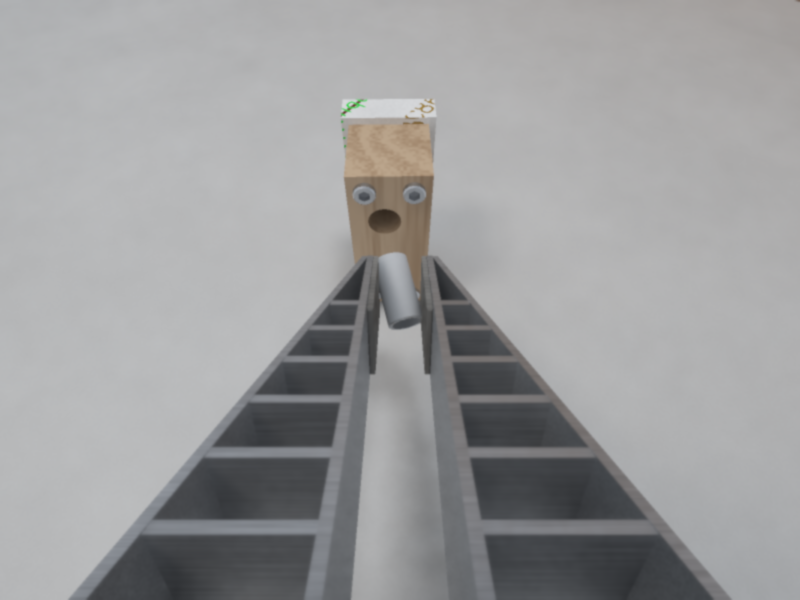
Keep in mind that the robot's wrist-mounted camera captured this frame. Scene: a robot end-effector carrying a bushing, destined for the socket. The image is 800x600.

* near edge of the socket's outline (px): x=384, y=209
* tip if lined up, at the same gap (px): x=384, y=272
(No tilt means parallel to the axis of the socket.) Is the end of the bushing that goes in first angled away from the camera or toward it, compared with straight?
toward
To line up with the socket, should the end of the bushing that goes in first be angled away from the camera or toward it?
away
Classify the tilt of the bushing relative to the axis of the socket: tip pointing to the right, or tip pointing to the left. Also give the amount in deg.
left, 13°
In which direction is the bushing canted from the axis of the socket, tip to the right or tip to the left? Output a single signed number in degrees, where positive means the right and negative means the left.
-13
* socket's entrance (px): x=384, y=221
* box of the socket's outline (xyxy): [368, 209, 401, 233]
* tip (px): x=389, y=261
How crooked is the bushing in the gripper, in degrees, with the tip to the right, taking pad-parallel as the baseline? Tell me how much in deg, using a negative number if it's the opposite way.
-14
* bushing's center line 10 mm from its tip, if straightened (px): x=389, y=289
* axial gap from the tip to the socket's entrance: 21 mm
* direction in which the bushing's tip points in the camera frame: [-0.24, -0.90, 0.35]
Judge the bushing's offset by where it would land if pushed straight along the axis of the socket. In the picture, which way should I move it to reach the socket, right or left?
left
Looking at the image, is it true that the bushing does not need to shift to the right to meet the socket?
Yes
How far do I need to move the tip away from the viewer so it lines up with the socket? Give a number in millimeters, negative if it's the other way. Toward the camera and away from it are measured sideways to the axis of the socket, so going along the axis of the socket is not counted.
+5
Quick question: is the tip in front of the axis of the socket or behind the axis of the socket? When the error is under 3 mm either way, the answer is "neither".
in front
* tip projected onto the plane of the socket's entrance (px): x=389, y=209
